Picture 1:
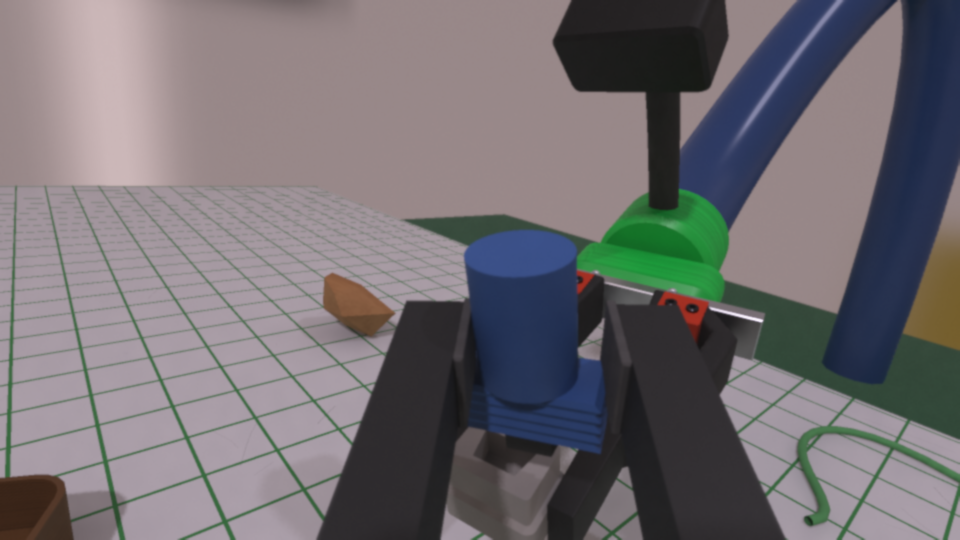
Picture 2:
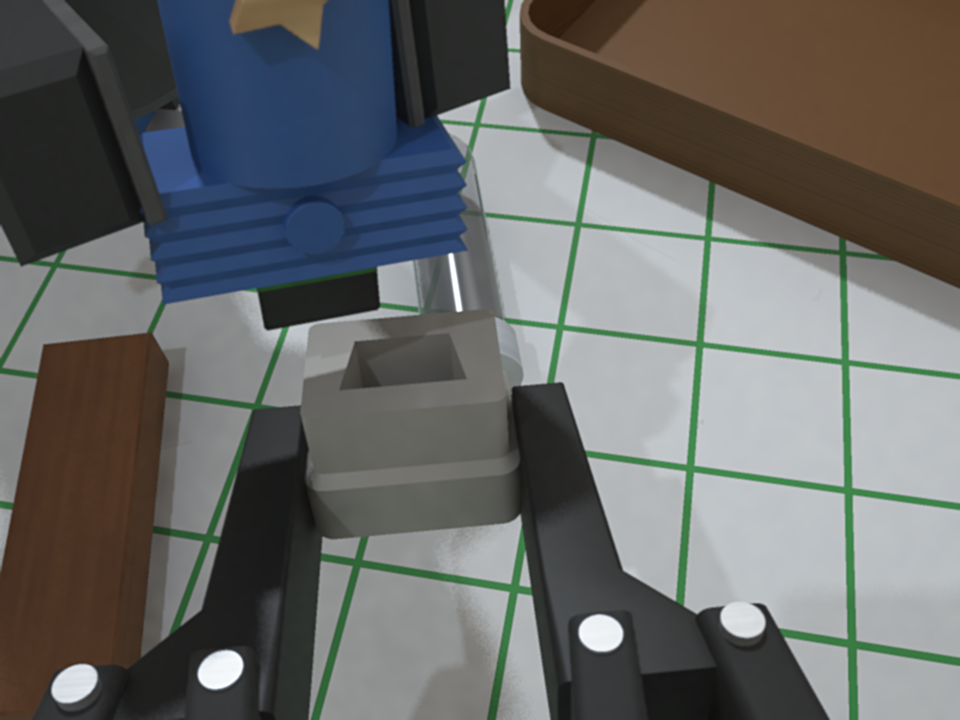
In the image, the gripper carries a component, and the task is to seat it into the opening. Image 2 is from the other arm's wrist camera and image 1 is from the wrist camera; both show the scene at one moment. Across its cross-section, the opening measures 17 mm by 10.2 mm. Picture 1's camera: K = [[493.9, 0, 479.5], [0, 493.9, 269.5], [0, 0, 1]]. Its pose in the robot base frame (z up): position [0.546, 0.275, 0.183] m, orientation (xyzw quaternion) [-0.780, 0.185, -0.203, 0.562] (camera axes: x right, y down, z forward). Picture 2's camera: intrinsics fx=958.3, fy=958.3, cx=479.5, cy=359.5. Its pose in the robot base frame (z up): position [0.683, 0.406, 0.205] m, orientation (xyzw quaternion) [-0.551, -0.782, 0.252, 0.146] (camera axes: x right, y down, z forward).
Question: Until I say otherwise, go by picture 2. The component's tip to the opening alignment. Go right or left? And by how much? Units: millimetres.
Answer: 9.7 mm right
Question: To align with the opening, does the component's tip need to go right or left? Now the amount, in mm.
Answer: 9.7 mm right
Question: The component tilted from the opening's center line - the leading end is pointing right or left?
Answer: Left
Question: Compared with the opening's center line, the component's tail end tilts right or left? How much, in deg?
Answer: 3 deg right
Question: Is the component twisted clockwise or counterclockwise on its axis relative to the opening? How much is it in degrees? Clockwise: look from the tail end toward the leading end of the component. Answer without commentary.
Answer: 13 deg counterclockwise
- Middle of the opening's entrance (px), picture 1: [502, 452]
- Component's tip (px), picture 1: [533, 440]
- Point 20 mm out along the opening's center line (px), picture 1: [499, 398]
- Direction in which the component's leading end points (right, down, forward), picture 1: [0.10, 0.88, 0.47]
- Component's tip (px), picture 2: [317, 302]
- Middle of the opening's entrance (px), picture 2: [402, 360]
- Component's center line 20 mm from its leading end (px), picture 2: [298, 163]
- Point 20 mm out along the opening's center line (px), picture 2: [385, 235]
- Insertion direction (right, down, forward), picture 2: [0.05, 0.76, 0.64]
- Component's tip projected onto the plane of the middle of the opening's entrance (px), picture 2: [330, 365]
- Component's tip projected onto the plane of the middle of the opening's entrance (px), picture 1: [533, 468]
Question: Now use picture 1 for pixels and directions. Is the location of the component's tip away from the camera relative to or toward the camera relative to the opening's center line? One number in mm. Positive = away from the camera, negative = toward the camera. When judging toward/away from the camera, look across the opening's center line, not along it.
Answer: -5.4
